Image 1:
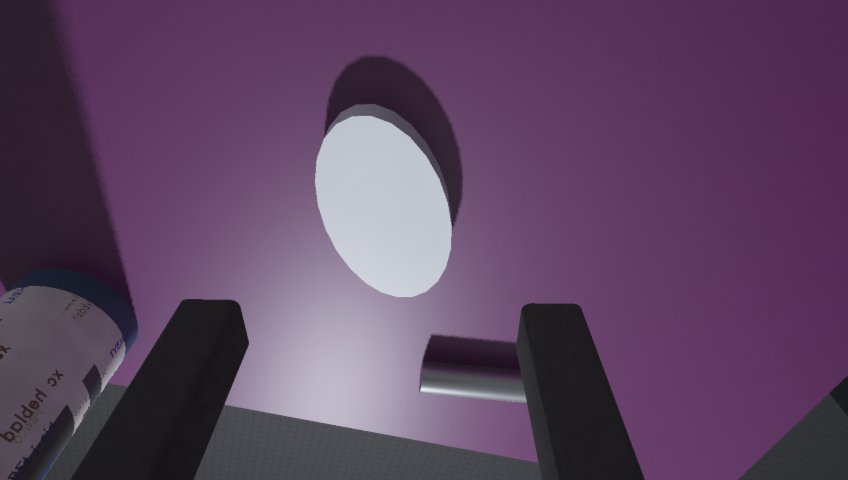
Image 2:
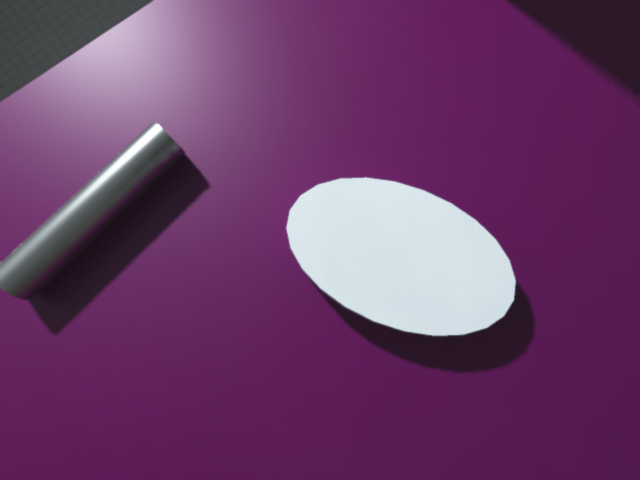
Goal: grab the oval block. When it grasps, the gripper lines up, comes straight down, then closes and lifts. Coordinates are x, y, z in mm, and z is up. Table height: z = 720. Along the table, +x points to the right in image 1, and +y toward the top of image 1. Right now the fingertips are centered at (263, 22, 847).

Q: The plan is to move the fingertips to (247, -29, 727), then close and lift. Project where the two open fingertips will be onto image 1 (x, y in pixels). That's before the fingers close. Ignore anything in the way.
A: (308, 229) and (438, 231)

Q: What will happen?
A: A finger hits the oval block on the way in.

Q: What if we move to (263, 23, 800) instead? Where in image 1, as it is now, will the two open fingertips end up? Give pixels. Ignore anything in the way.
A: (291, 214) and (496, 216)
